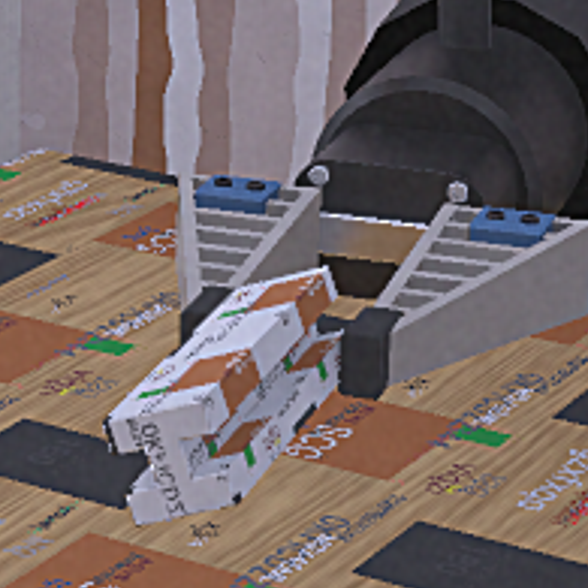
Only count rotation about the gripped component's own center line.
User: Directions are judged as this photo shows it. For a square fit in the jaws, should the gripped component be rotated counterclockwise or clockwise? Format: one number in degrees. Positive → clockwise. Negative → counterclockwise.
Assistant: 20.9

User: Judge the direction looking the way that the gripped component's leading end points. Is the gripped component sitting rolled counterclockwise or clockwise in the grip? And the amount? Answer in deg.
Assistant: Clockwise, 20.9°

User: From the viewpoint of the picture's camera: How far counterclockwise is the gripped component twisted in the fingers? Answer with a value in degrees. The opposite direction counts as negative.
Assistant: 20.9

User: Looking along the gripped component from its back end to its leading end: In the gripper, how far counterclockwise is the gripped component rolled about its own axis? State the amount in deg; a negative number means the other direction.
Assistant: -20.9

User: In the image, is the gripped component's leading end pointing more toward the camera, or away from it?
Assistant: Toward
